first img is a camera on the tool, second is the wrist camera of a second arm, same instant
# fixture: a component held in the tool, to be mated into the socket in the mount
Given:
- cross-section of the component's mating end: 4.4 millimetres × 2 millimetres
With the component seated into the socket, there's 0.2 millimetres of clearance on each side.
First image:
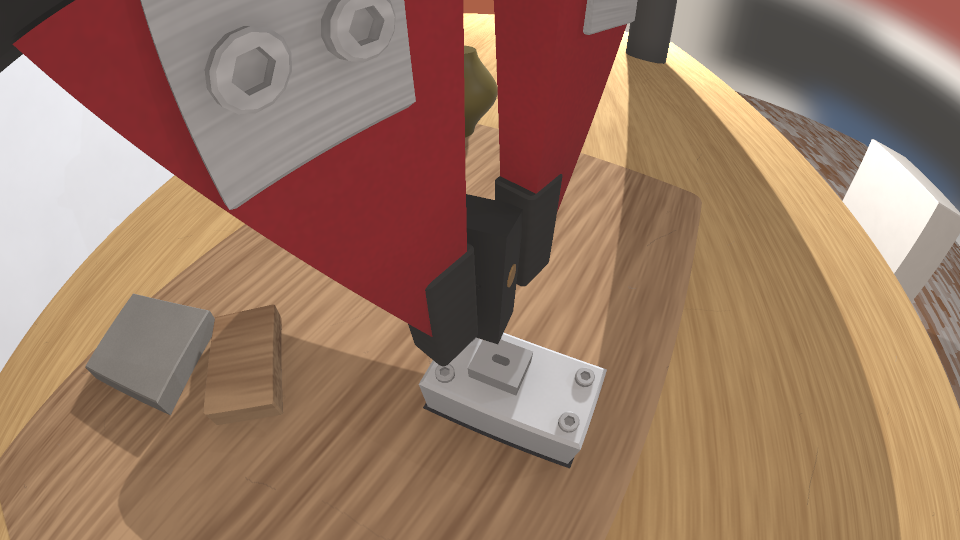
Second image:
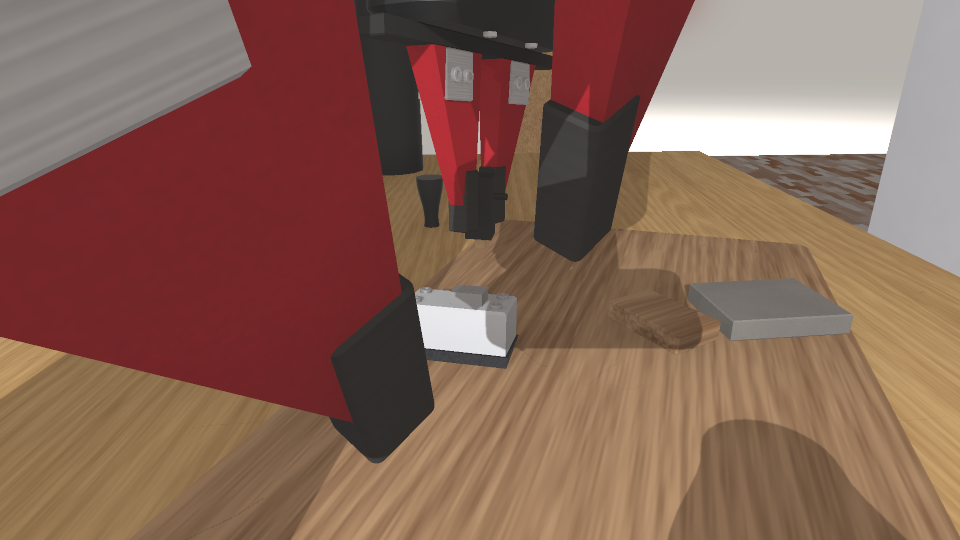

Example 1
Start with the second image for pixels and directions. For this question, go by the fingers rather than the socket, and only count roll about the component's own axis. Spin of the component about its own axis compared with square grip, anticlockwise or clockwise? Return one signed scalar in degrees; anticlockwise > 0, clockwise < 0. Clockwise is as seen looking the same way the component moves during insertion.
19
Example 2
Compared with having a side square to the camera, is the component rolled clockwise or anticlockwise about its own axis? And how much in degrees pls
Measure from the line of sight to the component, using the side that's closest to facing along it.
Hard to tell from this view: somewhere between 21° clockwise and 24° anticlockwise. I'd look again from closer, or from another side.
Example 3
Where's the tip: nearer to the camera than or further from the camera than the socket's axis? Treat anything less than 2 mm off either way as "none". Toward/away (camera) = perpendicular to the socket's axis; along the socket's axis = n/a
Further
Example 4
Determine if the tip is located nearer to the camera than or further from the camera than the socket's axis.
Further
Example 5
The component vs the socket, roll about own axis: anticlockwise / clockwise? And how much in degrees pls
3° anticlockwise
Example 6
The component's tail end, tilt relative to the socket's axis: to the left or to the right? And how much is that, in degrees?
1° left
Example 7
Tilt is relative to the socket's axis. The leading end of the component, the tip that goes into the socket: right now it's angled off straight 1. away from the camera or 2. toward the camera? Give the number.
1
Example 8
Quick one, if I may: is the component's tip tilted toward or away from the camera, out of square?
Away
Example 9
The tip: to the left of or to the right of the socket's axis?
Right
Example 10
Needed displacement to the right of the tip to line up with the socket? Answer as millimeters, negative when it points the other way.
-4.4
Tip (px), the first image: [480, 335]
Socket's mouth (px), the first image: [500, 359]
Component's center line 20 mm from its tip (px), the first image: [482, 266]
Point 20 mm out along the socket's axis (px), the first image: [503, 318]
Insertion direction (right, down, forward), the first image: [0.02, 0.64, 0.76]
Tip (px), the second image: [480, 247]
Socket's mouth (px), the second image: [469, 289]
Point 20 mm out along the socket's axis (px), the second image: [469, 243]
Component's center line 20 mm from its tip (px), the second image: [480, 202]
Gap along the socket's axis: 17.7 mm
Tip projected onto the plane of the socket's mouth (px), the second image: [479, 287]
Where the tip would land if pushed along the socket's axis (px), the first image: [481, 369]
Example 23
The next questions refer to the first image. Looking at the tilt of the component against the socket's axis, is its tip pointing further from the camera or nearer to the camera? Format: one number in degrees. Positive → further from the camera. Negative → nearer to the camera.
-8
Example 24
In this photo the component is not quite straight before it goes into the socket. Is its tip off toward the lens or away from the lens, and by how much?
Toward the lens, 8°
